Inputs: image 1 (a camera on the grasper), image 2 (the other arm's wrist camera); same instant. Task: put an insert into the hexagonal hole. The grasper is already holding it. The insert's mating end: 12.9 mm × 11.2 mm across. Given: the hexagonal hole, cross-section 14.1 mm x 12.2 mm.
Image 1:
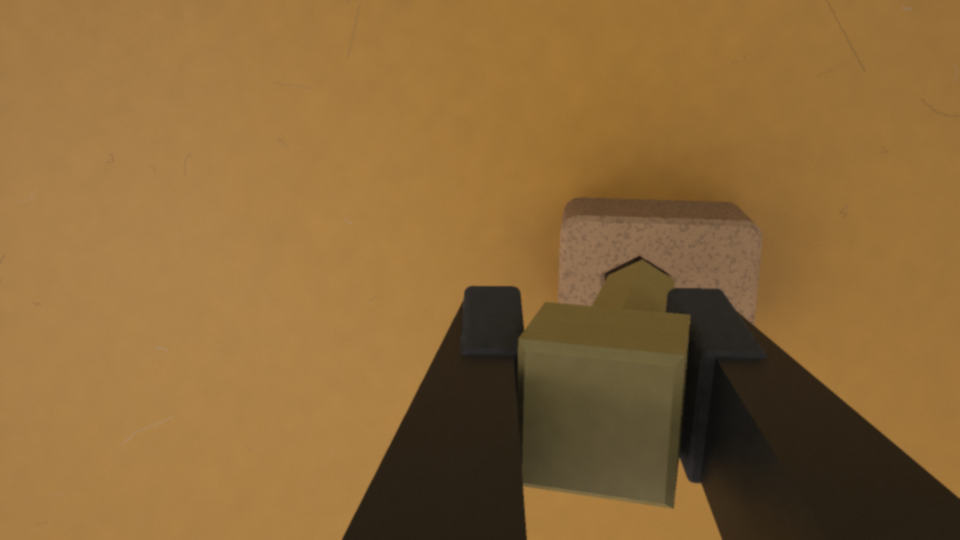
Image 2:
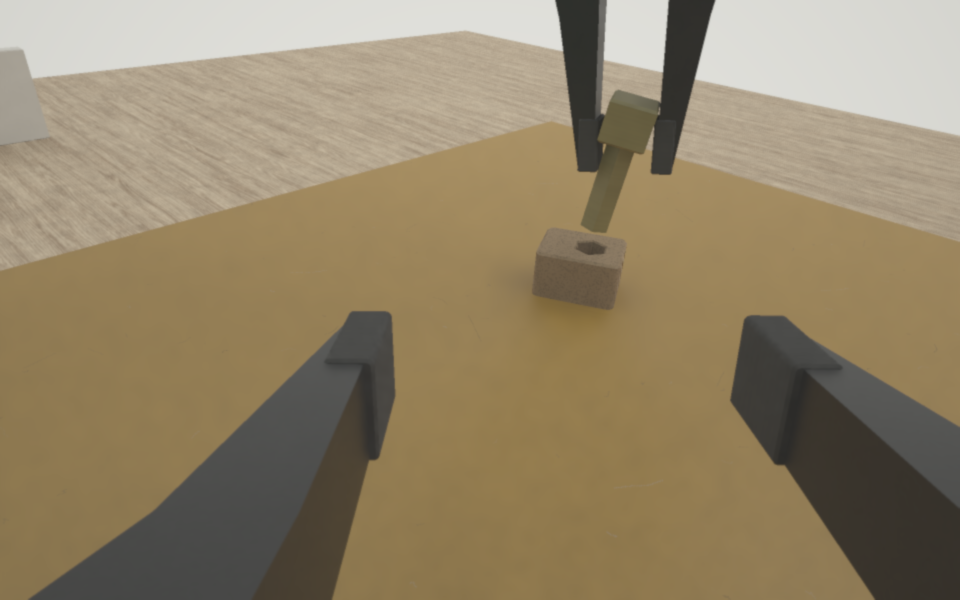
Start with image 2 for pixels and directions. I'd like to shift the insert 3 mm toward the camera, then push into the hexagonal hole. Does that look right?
No. That move goes the wrong way. Swing the insert's tail end 8.7° left, pivoting on its tip. Move the insert 3 mm away from the camera. Then guide it straight in.
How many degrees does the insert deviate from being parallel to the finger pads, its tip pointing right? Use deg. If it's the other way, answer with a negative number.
-15.4
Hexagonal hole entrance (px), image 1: (637, 293)
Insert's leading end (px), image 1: (640, 296)
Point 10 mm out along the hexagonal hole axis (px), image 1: (640, 309)
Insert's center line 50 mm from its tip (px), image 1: (599, 413)
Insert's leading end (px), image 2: (594, 226)
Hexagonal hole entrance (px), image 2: (590, 247)
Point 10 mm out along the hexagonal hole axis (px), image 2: (594, 226)
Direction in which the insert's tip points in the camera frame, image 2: [-0.20, 0.81, 0.55]
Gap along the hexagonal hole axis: 11 mm
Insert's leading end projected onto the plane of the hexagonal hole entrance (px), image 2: (590, 250)
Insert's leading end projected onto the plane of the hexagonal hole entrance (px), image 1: (636, 279)
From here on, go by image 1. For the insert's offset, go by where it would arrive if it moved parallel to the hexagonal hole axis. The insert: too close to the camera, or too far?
Too close
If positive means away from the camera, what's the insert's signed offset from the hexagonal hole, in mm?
-3 mm
